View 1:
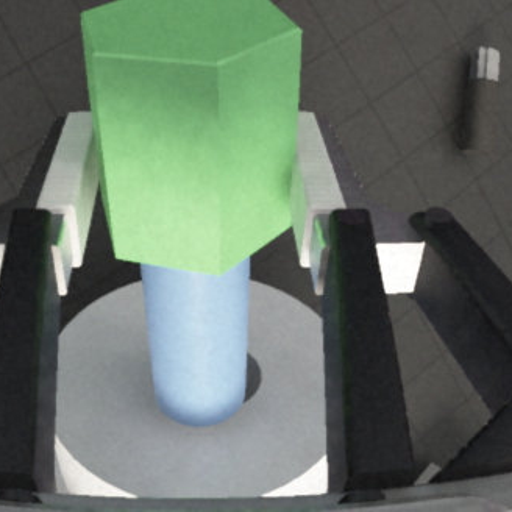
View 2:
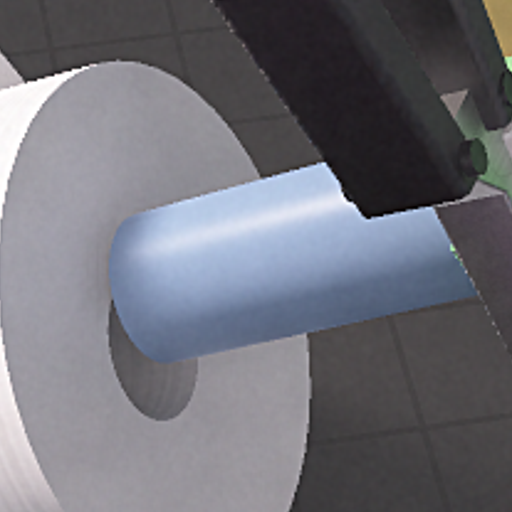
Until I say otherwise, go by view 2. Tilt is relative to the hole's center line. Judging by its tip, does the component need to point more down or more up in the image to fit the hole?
up
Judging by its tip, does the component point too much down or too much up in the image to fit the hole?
down
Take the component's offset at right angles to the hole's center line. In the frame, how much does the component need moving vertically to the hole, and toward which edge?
9 mm, toward the bottom edge
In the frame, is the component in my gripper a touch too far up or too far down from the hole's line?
up
